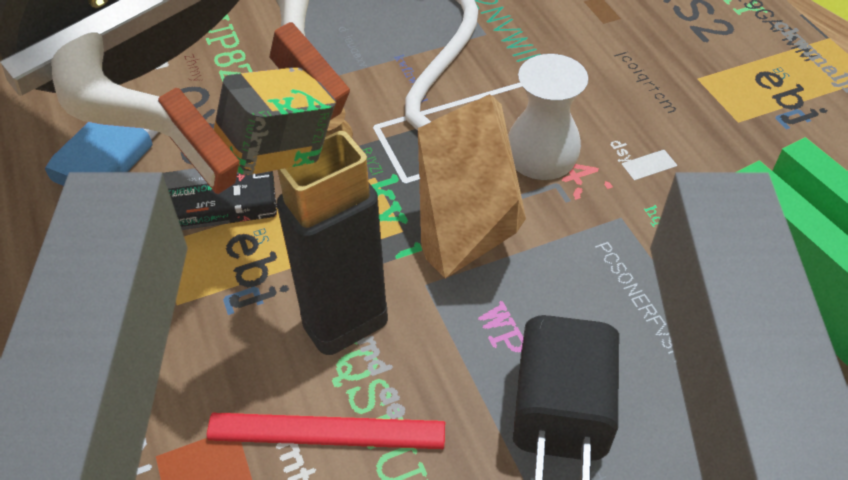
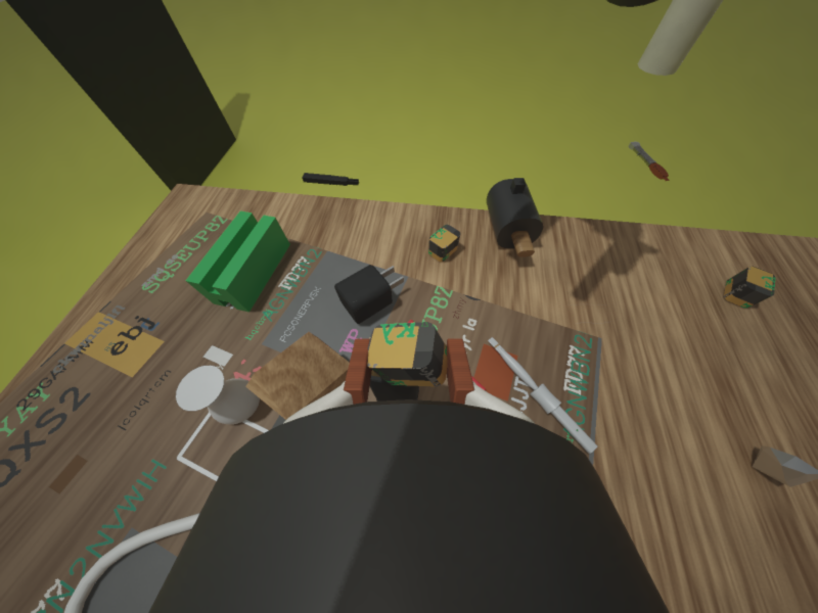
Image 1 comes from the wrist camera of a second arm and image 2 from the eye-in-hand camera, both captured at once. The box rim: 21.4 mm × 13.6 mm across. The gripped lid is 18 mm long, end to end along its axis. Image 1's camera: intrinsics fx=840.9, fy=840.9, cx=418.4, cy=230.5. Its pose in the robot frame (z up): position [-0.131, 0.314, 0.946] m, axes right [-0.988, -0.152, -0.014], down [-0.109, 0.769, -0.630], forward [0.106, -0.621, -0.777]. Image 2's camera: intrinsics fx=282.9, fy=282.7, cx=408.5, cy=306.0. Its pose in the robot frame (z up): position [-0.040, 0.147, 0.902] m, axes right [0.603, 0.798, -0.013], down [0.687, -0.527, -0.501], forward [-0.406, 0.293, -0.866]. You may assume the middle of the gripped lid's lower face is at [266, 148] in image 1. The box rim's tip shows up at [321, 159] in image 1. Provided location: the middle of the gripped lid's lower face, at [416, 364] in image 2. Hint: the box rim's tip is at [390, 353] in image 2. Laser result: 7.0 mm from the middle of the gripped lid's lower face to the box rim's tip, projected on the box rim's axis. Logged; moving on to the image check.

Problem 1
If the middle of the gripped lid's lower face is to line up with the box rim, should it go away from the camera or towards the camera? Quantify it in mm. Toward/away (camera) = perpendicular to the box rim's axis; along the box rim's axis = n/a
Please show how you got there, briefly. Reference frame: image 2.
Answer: Image 2: bottom at [416, 364], box rim at [390, 353]
Image 1: bottom at [266, 148], box rim at [321, 159]
Let g be the gap along the axis, d the offset away from image 2's camera, and s the offset to the right in image 2
s ≈ 10.5 mm
In image 2 it looks -6.3 mm out along the axis: 0.36 g + 0.93 d - 0.11 s = -6.3
In image 1 it looks 4.7 mm out along the axis: 0.7 g - 0.55 d - 0.45 s = 4.7
Solving: g = 7.0 mm, d = -8.2 mm
Final answer: away, 8.2 mm
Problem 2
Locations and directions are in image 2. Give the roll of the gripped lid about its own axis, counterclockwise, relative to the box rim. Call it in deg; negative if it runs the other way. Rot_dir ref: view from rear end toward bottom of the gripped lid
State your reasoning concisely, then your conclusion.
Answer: Across its bottom, its midline runs from [413, 386] to [419, 344]
Matched to the box rim, that would run from [412, 385] to [420, 344]
So it's rolled about 2° counterclockwise
Final answer: +2
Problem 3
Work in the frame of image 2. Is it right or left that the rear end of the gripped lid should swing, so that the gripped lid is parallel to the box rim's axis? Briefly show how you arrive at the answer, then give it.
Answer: Bottom at [416, 364]
10 mm back along its center line: [407, 353]
If it were straight, that would be at [417, 355]
The difference has a component of 9.2 px left
At about 2.72 px/mm, that's 9.2 / 2.72 = 3.4 mm
Its rear end leans asin(3.4 / 10) = 20° that way, so its bottom points right
Final answer: right
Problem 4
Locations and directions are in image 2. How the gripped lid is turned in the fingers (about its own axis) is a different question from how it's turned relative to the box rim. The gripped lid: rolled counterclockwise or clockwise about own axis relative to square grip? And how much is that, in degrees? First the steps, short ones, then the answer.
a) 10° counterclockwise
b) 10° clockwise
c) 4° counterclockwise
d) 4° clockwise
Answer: Across its bottom, its midline runs from [413, 386] to [419, 344]
Square in the fingers, that would run from [417, 385] to [416, 345]
So it's rolled about 10° clockwise
Final answer: b
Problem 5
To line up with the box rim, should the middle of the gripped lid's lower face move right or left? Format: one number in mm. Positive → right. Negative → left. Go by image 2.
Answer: -10.5
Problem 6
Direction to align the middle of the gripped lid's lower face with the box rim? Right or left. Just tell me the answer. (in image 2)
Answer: left
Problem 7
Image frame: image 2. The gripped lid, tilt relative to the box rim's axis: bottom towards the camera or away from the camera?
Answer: towards
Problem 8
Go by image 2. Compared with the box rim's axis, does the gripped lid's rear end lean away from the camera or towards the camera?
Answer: away
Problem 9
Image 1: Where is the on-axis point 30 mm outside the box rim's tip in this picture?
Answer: [308, 71]
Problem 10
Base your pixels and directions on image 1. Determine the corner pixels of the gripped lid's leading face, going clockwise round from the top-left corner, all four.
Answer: [206, 135], [291, 122], [324, 162], [238, 178]
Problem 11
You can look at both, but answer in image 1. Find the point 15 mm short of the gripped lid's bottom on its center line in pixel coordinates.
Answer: [278, 100]
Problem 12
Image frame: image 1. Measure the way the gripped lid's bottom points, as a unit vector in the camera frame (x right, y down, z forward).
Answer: [-0.31, 0.73, 0.62]
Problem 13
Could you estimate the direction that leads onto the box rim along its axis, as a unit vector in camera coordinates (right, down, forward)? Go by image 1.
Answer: [0.01, 0.63, 0.78]
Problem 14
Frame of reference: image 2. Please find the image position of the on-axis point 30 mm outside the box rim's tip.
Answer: [383, 322]
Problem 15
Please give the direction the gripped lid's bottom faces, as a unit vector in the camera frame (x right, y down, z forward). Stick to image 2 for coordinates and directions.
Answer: [0.36, 0.55, 0.75]
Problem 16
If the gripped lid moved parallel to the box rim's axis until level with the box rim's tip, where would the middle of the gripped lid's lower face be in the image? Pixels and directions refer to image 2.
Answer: [416, 370]
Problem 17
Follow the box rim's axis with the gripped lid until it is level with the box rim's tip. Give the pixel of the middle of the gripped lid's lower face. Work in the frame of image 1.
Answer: [270, 167]
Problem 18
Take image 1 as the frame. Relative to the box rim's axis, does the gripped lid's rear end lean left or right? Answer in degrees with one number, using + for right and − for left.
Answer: +20
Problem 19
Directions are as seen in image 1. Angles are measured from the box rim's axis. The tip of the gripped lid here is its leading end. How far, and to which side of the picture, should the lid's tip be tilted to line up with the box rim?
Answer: 20° to the right
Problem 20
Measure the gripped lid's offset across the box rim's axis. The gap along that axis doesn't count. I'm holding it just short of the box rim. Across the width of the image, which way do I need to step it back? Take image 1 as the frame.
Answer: To the right.
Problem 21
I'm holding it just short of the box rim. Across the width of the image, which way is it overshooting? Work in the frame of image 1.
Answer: To the left.
